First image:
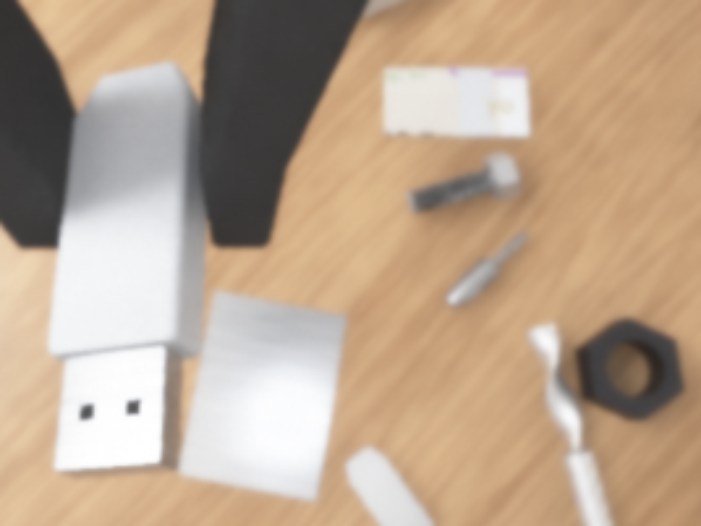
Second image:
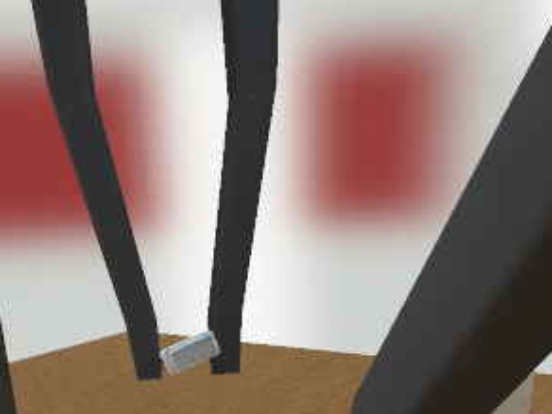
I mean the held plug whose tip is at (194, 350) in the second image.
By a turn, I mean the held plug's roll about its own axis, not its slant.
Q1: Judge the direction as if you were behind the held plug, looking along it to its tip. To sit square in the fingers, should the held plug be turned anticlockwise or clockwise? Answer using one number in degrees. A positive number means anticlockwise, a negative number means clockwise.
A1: 20
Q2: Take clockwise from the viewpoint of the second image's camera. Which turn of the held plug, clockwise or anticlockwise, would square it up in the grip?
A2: clockwise
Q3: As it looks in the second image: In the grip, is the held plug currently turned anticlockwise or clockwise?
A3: anticlockwise
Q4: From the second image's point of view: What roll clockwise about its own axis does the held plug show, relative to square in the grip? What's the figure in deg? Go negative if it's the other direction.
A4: -20
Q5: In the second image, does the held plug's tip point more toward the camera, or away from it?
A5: toward
